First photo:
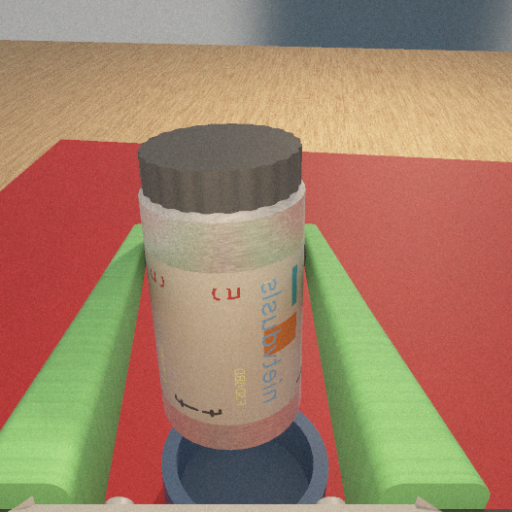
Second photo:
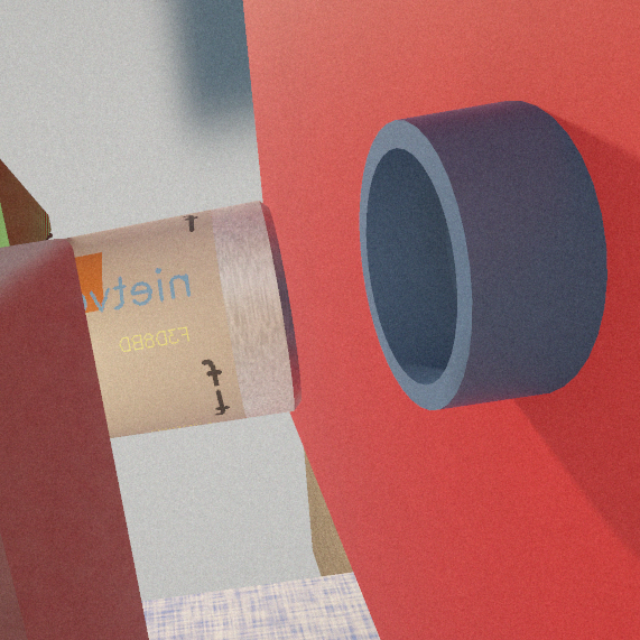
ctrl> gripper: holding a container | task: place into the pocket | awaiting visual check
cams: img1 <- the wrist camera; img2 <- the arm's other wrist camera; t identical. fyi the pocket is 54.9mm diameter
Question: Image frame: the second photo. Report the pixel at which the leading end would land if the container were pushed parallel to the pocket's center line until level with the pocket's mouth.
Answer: [398, 286]

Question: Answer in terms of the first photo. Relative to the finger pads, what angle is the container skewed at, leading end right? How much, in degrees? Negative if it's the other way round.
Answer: 2

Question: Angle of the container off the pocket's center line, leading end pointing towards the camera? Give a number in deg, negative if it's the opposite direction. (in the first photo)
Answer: 5

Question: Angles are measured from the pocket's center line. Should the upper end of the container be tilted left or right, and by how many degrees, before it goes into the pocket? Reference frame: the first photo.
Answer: Right, 2 degrees

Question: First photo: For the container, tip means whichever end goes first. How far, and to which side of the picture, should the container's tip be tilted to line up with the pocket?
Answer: 2° to the left

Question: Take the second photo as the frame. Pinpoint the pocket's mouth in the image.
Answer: [403, 268]

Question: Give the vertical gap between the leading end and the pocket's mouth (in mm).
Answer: 28.1 mm

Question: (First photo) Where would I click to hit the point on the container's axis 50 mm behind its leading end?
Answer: [226, 287]

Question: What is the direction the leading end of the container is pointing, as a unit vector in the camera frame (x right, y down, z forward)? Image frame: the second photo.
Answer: [0.98, -0.17, -0.14]

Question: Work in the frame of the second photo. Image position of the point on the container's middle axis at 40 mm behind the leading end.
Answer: [125, 332]

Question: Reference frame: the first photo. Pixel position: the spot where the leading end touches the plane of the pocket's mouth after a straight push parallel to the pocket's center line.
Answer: [232, 446]

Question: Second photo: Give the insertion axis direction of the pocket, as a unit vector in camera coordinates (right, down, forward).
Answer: [0.99, -0.16, -0.05]

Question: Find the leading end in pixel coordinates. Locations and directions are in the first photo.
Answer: [231, 398]

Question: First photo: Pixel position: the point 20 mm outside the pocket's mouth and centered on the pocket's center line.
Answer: [245, 422]

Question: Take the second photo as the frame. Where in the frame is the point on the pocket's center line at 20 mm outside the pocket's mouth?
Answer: [318, 282]

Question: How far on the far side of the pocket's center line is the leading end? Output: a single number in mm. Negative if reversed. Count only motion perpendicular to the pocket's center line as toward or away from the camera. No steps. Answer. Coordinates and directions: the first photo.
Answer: 4.2

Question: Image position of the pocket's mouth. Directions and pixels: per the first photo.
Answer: [244, 455]

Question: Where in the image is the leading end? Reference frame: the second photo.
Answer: [283, 304]
